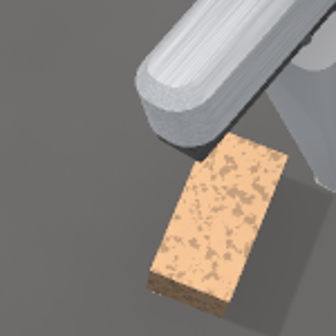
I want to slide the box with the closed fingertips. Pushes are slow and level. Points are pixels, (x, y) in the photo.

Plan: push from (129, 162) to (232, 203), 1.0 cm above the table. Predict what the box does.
It slides, and turns clockwise by about 35° (seen from above).

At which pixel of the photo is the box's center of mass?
(215, 223)

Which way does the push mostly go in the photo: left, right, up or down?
right
